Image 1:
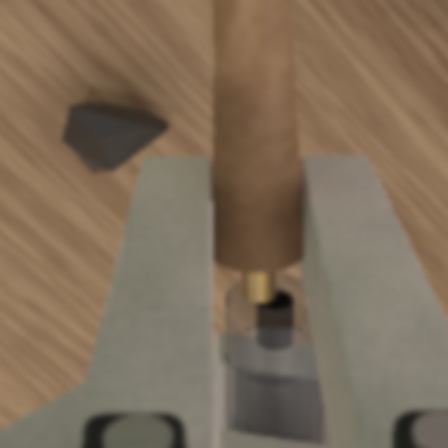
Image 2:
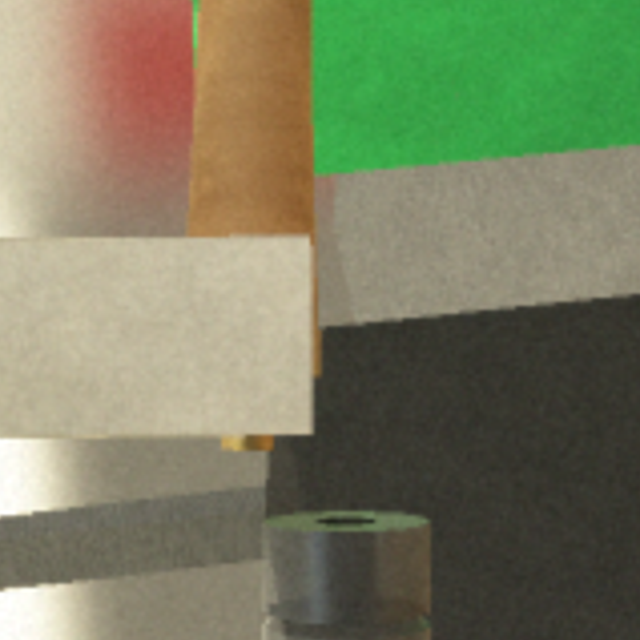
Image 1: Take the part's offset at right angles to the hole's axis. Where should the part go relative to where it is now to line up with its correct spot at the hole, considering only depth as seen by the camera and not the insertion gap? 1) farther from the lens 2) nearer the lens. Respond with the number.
1
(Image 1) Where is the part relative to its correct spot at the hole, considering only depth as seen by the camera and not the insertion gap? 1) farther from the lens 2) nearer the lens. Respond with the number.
2
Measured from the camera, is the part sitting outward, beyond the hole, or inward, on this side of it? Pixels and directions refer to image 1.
Inward
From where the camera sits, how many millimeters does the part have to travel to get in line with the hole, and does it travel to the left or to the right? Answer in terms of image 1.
2 mm, to the right
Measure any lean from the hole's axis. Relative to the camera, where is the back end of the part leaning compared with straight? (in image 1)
Away from the camera
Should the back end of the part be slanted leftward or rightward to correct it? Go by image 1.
It should be slanted rightward.
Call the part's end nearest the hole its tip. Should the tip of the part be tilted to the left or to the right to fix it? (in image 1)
The tip should be tilted to the left.
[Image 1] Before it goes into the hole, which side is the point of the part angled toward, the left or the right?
It's angled toward the right.
